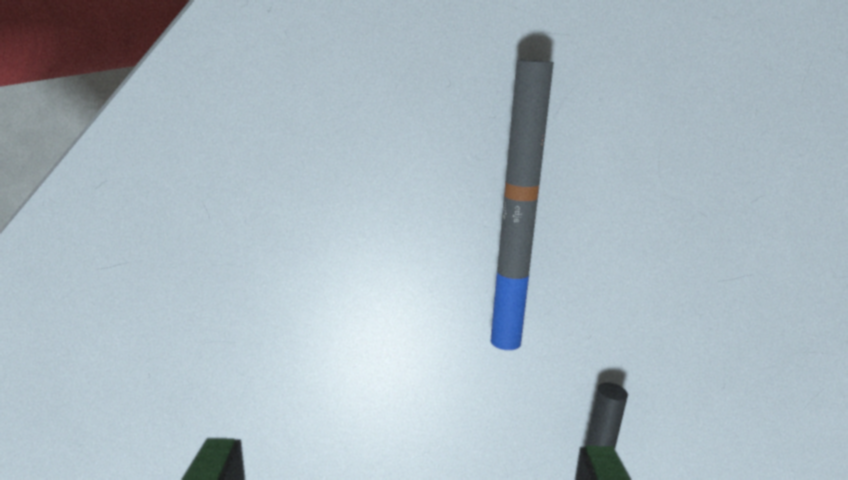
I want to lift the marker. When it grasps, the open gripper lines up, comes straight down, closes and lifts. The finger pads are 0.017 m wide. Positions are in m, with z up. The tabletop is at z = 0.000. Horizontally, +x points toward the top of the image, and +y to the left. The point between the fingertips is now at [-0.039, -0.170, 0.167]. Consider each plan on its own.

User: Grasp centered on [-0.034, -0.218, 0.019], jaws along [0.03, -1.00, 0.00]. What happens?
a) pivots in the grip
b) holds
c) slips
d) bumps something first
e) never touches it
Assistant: e

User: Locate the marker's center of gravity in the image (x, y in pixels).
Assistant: [519, 215]

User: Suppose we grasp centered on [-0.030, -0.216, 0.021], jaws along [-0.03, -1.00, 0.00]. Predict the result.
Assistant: The fingers miss it, and close on air.
